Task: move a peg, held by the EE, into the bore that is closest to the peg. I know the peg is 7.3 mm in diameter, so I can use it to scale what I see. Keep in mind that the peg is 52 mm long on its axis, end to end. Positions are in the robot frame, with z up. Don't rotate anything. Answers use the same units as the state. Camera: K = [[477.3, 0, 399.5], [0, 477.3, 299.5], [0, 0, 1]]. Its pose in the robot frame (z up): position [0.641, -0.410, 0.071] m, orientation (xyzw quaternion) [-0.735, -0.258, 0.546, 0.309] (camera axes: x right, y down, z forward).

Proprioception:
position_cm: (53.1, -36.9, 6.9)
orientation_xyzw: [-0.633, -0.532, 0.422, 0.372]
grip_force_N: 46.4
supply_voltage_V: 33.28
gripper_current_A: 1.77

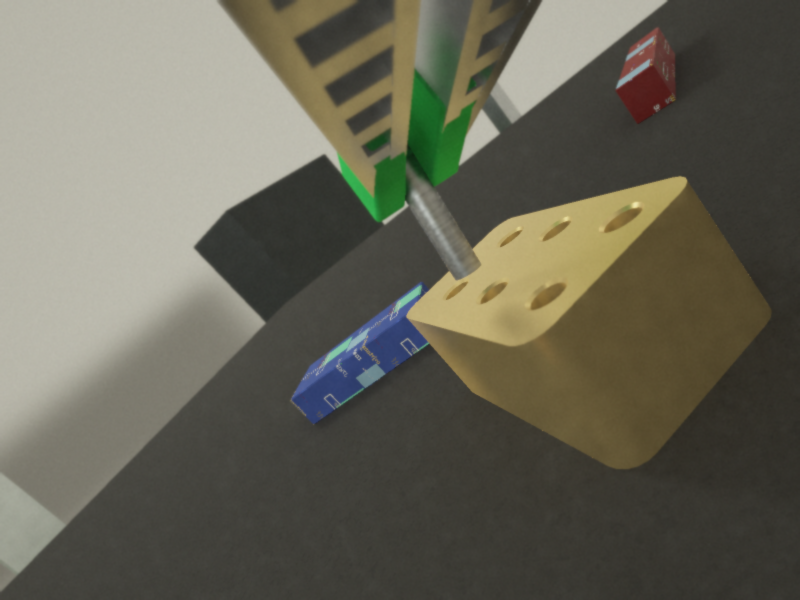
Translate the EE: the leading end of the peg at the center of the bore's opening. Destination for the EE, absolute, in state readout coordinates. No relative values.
(53.1, -36.7, 6.1)
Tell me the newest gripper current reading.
1.77 A
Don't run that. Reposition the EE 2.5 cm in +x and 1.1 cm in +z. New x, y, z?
(55.6, -36.9, 8.0)
